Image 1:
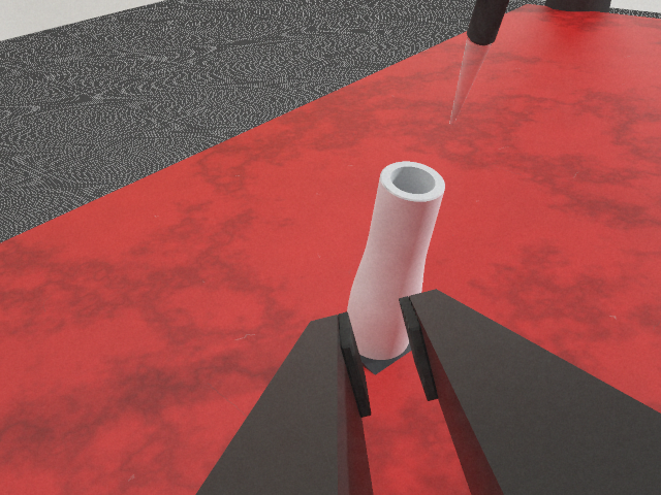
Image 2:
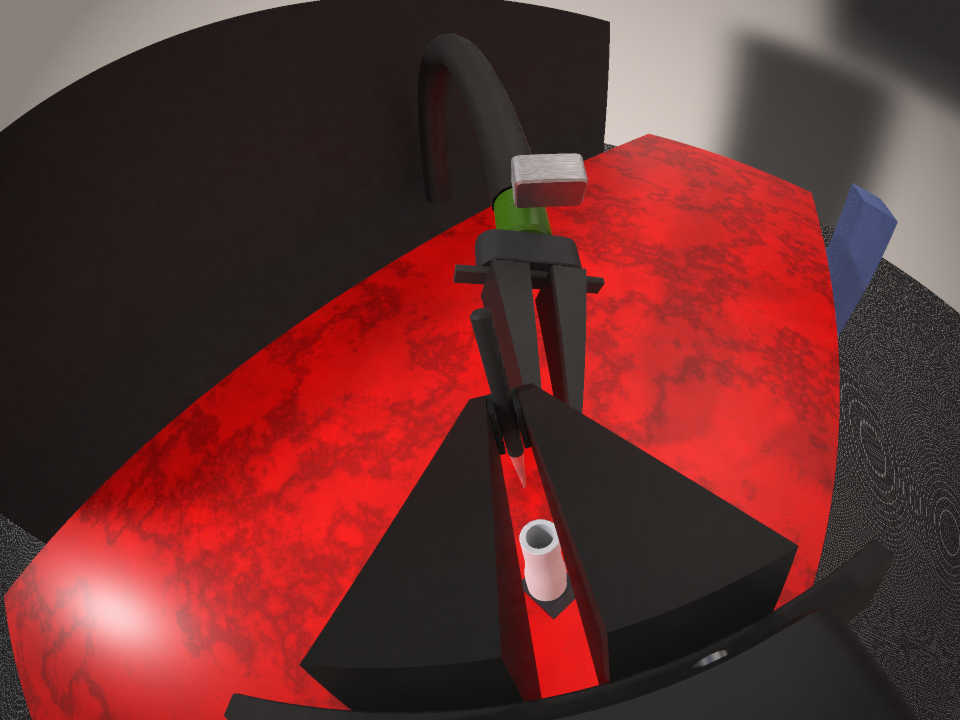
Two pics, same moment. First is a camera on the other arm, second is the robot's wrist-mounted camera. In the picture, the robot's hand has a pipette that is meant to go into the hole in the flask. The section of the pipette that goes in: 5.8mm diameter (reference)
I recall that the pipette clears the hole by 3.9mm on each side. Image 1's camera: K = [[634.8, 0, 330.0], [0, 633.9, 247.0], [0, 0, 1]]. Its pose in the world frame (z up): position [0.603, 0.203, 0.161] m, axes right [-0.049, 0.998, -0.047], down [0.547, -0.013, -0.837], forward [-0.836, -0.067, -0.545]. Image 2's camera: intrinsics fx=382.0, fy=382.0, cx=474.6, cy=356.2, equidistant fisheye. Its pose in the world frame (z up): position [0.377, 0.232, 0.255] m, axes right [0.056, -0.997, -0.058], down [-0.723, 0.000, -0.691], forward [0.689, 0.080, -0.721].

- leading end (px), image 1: (451, 123)
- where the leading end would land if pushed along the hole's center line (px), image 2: (530, 516)
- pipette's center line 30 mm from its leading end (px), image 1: (488, 12)
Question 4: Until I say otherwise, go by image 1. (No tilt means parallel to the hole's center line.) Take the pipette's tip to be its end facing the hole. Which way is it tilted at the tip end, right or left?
left
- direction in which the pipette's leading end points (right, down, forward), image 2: [0.24, 0.82, 0.52]
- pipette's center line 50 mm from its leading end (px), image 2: (503, 403)
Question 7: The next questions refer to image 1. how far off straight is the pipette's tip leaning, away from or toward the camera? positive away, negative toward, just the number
+3°
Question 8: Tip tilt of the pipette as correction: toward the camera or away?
As correction, the tip should be tilted 3° toward the camera.
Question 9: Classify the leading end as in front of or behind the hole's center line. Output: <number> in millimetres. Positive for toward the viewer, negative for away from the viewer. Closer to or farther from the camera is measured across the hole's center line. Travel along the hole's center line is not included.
10.8
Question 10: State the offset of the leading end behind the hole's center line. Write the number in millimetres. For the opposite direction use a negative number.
-10.8
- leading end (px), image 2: (524, 486)
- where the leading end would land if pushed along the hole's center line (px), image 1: (429, 206)
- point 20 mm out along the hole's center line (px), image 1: (426, 122)
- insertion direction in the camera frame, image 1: [-0.10, 0.73, 0.68]
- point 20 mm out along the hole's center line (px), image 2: (536, 516)
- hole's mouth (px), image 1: (412, 179)
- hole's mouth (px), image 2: (539, 536)
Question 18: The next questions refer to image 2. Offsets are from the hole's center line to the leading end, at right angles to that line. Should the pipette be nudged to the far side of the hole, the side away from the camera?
No
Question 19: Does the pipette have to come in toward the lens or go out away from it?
in
